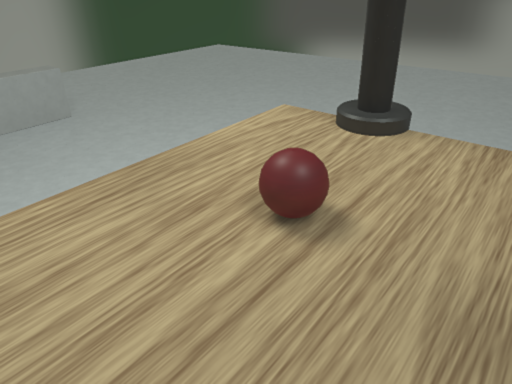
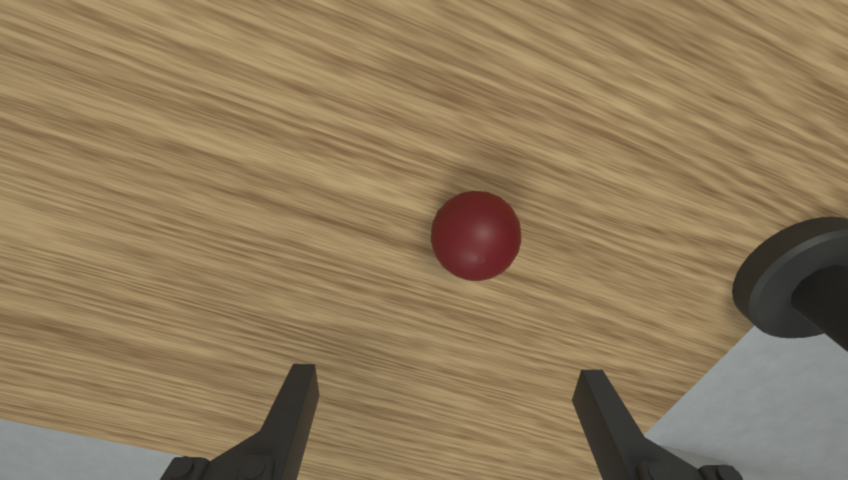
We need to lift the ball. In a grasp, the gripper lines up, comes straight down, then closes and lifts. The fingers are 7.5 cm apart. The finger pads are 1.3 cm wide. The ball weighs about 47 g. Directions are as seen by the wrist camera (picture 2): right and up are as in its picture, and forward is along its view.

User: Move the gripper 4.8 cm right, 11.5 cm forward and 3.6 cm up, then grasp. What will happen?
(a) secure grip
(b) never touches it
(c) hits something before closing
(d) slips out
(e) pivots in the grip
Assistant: c

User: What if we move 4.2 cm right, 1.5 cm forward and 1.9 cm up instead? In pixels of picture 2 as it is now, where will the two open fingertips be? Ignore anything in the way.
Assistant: (458, 307) and (685, 312)
